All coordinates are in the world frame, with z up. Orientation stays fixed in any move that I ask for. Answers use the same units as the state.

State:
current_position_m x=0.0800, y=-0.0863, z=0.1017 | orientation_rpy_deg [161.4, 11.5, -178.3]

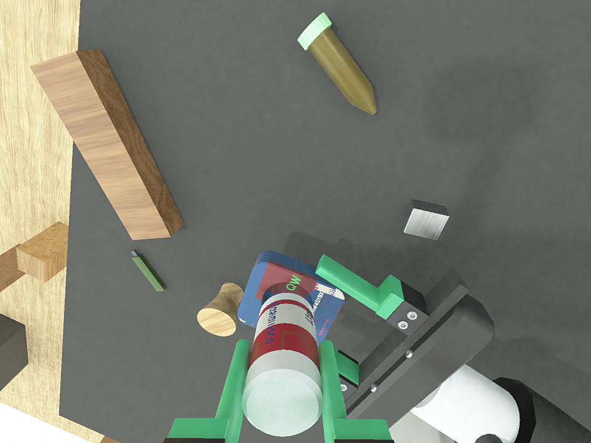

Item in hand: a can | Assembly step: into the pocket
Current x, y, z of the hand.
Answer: x=0.0800, y=-0.0863, z=0.1017
